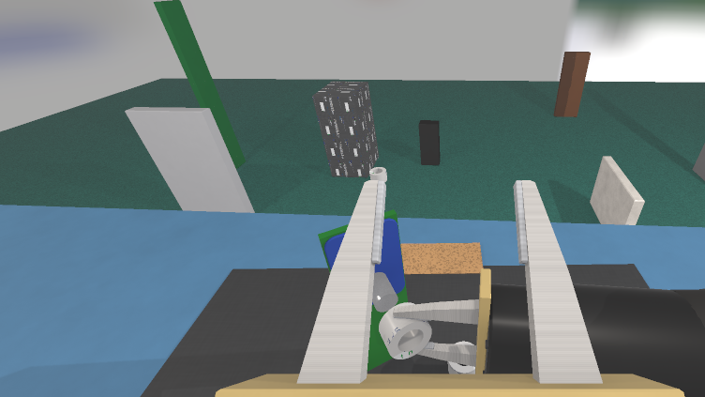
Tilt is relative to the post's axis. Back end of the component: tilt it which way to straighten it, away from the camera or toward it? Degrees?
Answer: Away from the camera, 6°
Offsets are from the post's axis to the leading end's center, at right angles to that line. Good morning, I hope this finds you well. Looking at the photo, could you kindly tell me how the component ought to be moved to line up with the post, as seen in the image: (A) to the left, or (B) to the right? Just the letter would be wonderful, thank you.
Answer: A
